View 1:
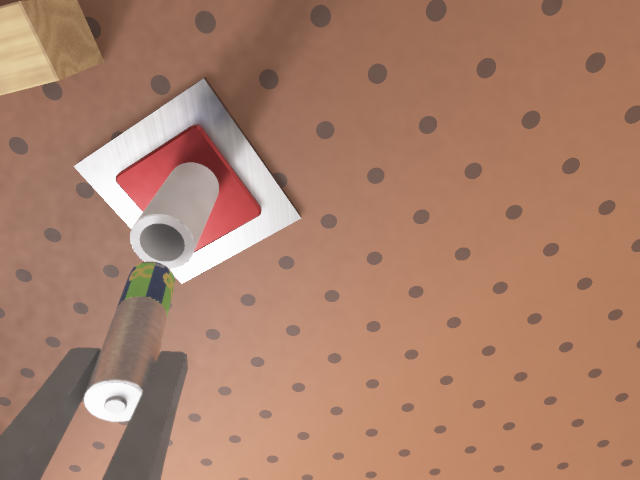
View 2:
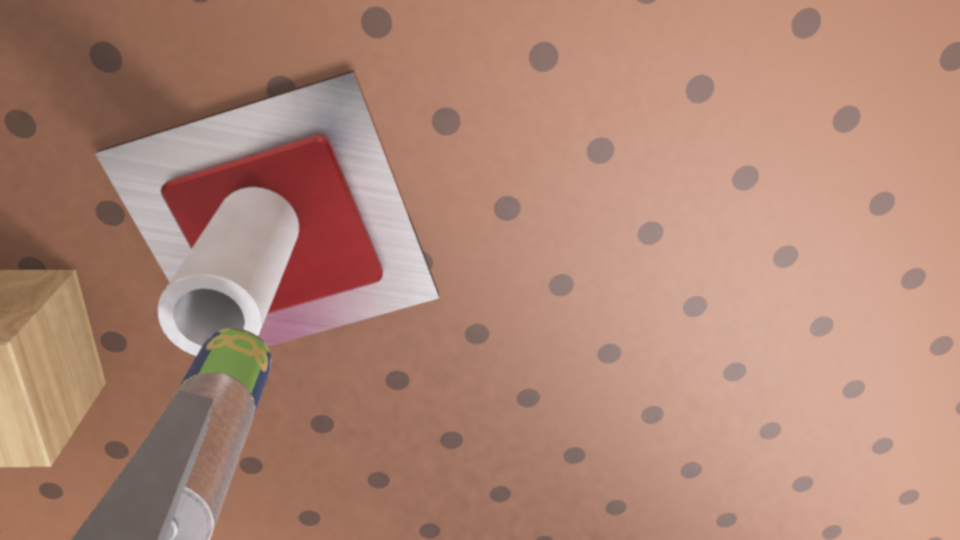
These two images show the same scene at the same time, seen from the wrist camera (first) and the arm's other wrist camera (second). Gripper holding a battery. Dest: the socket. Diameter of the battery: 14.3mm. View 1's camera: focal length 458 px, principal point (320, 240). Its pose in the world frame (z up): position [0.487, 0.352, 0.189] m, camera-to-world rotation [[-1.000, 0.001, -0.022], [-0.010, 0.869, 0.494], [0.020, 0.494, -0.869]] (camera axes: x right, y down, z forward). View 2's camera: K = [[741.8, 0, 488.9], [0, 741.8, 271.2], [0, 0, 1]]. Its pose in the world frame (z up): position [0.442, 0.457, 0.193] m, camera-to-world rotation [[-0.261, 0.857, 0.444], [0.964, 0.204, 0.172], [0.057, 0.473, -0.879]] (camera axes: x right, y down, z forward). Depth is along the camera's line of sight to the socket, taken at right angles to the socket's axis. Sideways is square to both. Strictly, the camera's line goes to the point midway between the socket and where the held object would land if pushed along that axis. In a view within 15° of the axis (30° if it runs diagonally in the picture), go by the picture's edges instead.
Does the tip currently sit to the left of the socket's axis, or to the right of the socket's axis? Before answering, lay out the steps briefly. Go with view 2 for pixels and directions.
Tip at (236, 358), socket at (209, 318)
Gap along the axis ≈ 9.5 mm
Pushed straight in, it lands at (247, 333)
Its miss has a component of 40.6 px to the right
Scale that way ≈ 4.85 px/mm
Offset = 40.6 / 4.85 = 8.4 mm
So: right
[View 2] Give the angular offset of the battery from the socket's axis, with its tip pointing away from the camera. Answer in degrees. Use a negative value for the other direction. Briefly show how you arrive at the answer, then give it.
If it were straight, the battery would be seen about 38° from end-on
It's seen about 30° from end-on
Its rear end leans 38 - 30 = 8° nearer to the camera, so its tip points further from the camera
So: 8
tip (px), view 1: (152, 279)
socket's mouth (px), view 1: (162, 242)
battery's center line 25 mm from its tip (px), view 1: (137, 330)
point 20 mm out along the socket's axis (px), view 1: (143, 276)
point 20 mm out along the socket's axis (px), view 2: (180, 374)
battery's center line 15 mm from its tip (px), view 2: (219, 396)
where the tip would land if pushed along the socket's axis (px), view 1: (160, 263)
